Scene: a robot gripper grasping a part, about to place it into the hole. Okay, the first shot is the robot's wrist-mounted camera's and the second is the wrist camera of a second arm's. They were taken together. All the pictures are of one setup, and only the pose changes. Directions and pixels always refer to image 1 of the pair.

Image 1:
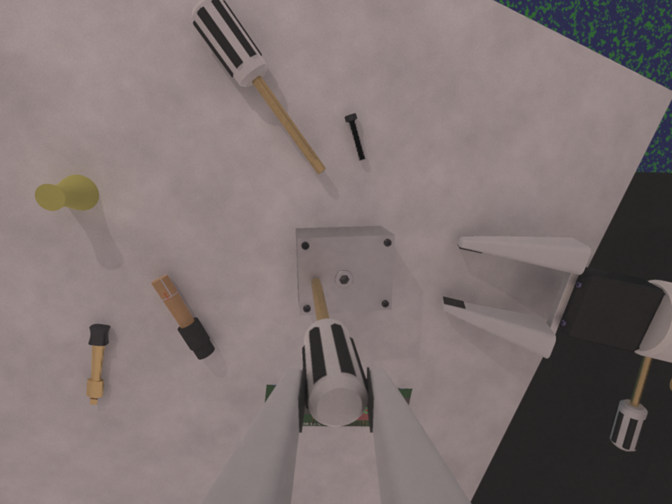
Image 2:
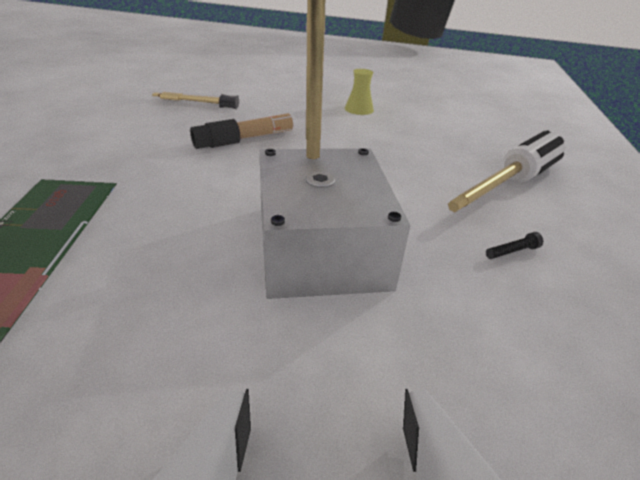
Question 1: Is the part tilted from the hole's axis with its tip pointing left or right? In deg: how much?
2 deg right
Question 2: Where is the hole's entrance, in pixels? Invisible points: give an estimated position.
(344, 279)
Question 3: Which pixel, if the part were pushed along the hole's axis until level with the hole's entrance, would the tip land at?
(316, 282)
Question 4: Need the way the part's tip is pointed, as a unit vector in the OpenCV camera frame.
[-0.12, -0.28, 0.95]

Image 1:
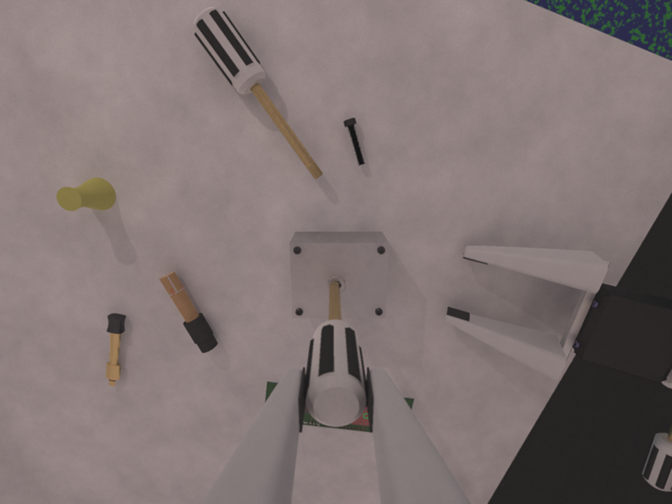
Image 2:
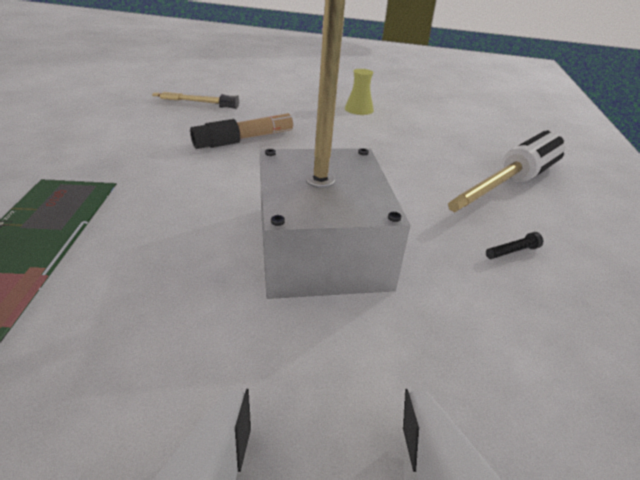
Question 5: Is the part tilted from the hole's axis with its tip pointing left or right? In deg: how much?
0 deg
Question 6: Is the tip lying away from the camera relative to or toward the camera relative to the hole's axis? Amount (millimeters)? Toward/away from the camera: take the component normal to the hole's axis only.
0.3 mm toward
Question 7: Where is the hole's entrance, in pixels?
(336, 285)
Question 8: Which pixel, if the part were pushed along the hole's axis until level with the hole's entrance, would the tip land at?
(334, 285)
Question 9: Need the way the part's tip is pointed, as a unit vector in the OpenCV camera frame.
[-0.01, -0.26, 0.97]
